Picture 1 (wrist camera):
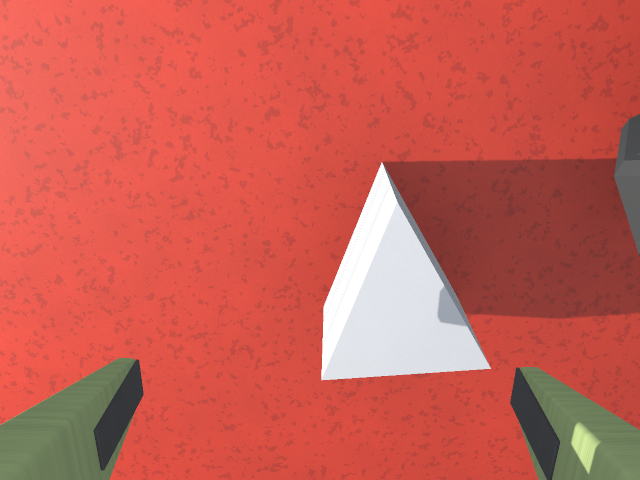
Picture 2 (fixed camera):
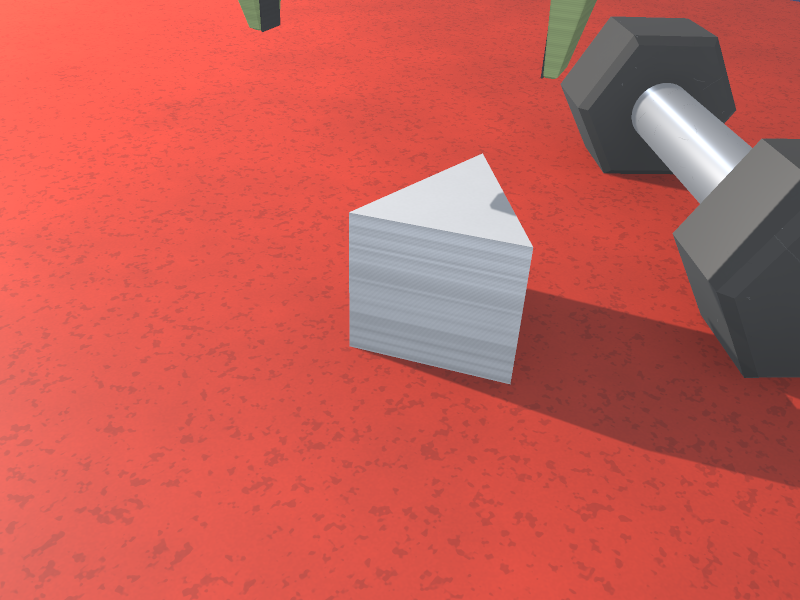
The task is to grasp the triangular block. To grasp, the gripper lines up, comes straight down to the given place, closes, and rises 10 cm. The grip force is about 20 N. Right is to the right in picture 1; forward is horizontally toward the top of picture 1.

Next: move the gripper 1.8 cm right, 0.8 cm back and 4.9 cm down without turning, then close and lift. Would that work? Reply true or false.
true
